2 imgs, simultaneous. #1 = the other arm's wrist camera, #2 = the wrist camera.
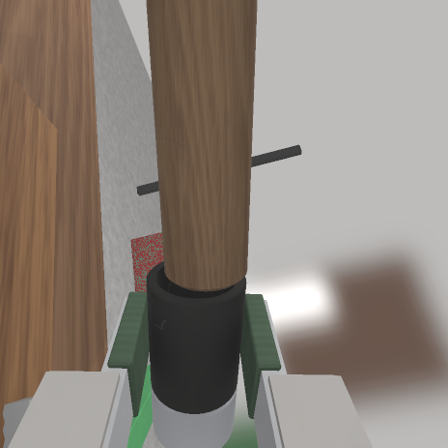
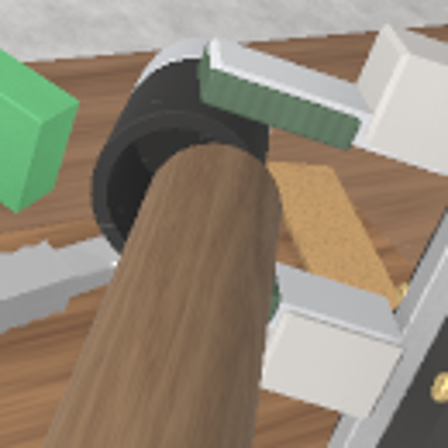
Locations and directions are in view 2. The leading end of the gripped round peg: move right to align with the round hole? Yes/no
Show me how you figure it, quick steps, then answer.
Tip at (214, 205), round hole at (175, 197)
Gap along the axis ≈ 4.3 mm
Pushed straight in, it lands at (216, 196)
Its miss has a component of 39.1 px right
Scale that way ≈ 6.32 px/mm
Offset = 39.1 / 6.32 = 6.2 mm
=> no
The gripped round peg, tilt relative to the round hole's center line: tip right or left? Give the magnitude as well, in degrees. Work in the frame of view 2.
right, 1°
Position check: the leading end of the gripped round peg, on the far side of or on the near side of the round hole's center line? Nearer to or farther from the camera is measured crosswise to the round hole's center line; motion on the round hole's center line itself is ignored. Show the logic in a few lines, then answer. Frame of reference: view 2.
View 2: tip at (214, 205), round hole at (175, 197)
View 1: tip at (206, 272), round hole at (196, 276)
Let g be the gap along the axis, d the offset away from view 2's camera, and s the offset to the right in view 2
s ≈ 6.2 mm
In view 2 it looks -0.4 mm out along the axis: 0.34 g + 0.94 d - 0.05 s = -0.4
In view 1 it looks 0.9 mm out along the axis: 0.87 g - 0.06 d - 0.49 s = 0.9
Solving: g = 4.4 mm, d = -1.7 mm
=> near side
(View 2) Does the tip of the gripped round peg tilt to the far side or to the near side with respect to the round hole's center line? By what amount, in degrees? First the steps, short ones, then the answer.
If it were straight, the gripped round peg would be seen about 20° from end-on
It's seen about 22° from end-on
Its tail end leans 22 - 20 = 2° to the far side, so its tip points to the near side
=> near side, 2°
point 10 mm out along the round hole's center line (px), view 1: (197, 243)
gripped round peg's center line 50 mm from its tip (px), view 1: (202, 47)
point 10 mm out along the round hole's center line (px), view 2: (169, 218)
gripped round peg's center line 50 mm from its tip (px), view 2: (172, 363)
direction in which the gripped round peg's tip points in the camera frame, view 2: [0.18, -0.49, 0.85]
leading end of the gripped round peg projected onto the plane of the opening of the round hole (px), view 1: (205, 287)
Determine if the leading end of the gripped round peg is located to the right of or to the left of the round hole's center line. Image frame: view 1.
right
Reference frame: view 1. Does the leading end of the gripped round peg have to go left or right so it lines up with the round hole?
left
